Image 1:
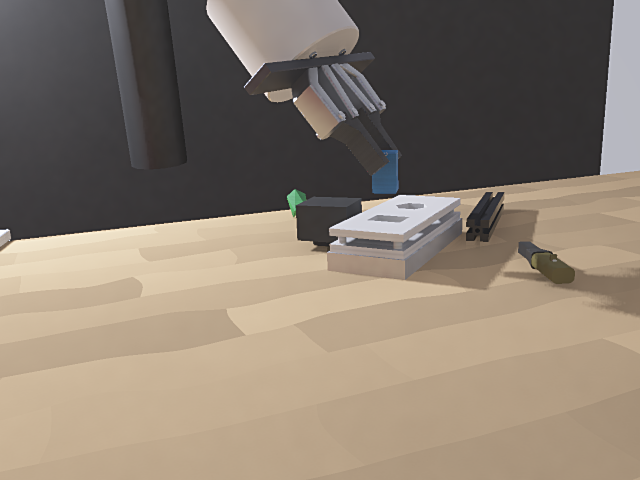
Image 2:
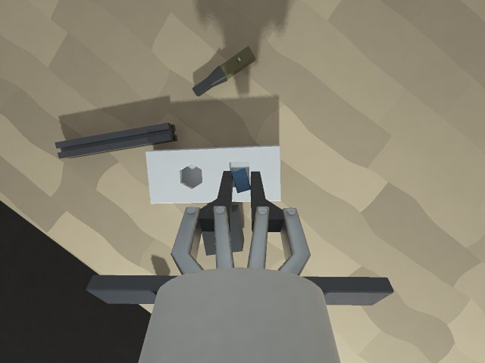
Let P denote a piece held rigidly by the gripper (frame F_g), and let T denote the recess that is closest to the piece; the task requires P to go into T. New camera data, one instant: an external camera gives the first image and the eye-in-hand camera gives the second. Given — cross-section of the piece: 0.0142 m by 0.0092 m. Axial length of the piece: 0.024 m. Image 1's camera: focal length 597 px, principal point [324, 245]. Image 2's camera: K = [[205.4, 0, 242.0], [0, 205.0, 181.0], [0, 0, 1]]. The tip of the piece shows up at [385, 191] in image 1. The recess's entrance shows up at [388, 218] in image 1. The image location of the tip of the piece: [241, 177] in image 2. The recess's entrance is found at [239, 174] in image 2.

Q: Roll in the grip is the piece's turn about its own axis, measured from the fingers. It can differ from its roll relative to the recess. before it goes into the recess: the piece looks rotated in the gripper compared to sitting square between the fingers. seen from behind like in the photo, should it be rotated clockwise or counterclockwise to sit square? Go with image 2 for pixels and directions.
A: clockwise
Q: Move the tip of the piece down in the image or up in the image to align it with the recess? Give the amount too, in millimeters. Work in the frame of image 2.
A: Up, 0.4 mm
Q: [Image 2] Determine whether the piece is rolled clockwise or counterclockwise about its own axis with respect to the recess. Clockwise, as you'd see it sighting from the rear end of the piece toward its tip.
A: Counterclockwise
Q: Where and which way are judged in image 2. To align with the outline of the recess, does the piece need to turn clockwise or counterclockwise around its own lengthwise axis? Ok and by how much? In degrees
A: Clockwise, 14°
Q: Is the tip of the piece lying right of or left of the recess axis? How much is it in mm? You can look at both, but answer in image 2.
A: Right, 2.8 mm
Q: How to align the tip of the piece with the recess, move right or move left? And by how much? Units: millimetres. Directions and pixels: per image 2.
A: Left, 2.8 mm
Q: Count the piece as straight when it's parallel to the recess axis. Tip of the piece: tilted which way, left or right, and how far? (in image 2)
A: 4° to the left
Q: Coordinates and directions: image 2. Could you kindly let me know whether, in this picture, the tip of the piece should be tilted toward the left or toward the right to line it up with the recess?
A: The tip should be tilted toward the right.
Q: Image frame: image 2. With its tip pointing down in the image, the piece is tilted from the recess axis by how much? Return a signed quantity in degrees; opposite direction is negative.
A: 2
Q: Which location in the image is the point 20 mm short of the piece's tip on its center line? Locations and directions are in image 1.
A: [385, 158]
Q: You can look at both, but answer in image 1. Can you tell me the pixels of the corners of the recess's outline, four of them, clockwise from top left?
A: [366, 220], [377, 214], [409, 217], [399, 222]
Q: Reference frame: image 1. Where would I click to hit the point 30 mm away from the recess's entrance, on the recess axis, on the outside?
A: [387, 169]
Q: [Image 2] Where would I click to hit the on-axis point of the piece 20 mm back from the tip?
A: [241, 180]
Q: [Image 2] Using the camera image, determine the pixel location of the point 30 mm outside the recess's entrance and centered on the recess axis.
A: [235, 179]
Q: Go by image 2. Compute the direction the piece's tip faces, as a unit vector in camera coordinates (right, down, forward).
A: [0.00, -0.10, 0.99]
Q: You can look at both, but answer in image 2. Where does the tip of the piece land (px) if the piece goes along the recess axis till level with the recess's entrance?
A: [242, 175]
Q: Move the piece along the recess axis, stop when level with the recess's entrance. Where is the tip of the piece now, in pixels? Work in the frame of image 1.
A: [385, 219]
